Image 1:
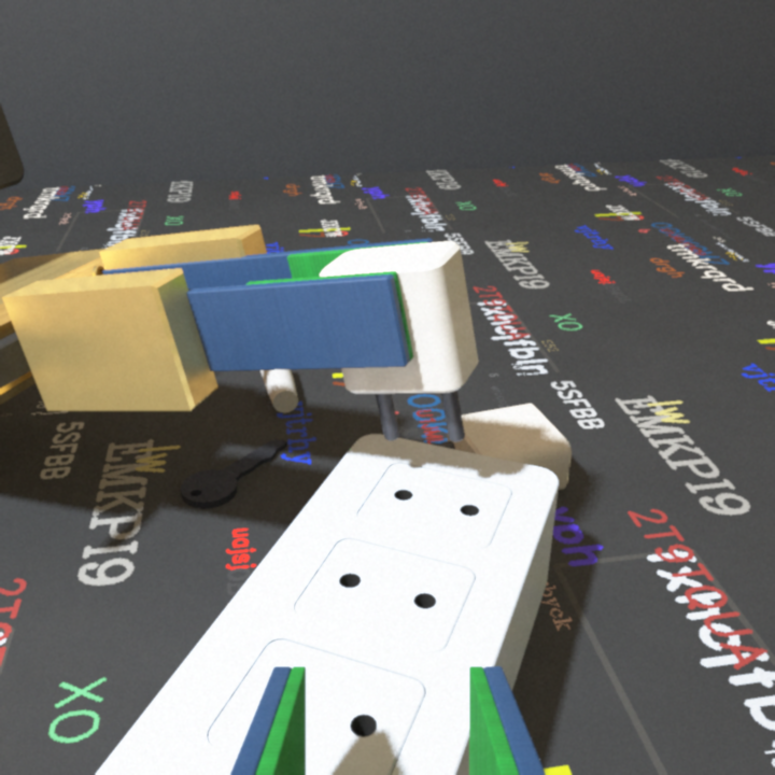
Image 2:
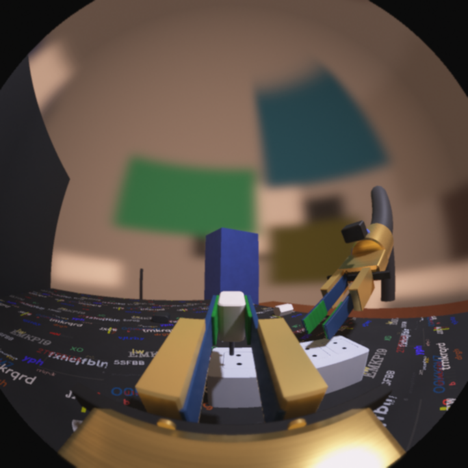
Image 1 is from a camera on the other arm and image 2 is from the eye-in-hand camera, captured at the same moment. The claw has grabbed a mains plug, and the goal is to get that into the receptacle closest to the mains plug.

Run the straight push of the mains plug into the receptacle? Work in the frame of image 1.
No. Swing the mains plug's upper end 11° to the right and 4° nearer to the camera, pivoting on its lower end. Shift the mains plug 3.7 mm to the right and 8.6 mm nearer to the camera. Then slide it straight in.
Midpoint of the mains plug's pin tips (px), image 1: [424, 438]
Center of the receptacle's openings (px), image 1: [436, 502]
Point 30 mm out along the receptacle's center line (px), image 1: [439, 407]
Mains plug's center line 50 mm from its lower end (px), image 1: [389, 262]
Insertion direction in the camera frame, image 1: [0.00, 0.88, 0.48]
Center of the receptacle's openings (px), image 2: [238, 359]
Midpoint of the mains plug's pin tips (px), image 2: [231, 348]
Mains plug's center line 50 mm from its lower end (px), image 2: [231, 298]
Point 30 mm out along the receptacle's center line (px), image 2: [239, 331]
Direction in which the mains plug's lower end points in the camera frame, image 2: [0.00, 1.00, 0.00]
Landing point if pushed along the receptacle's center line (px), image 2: [231, 362]
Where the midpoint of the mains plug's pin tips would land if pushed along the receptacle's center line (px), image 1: [423, 483]
